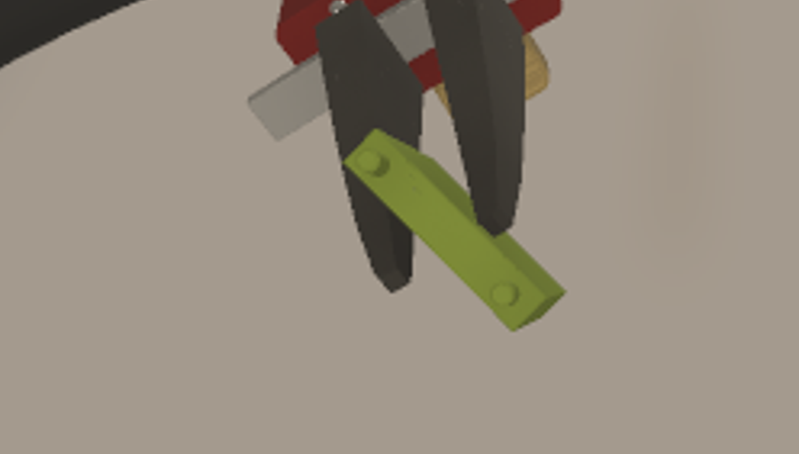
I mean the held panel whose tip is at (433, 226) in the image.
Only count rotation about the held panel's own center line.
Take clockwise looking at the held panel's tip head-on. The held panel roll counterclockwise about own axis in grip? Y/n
Yes
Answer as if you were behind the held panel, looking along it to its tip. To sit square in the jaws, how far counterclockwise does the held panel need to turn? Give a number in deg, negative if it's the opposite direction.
+17.3
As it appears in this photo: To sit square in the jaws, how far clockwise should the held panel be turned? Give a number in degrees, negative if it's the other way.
+17.3
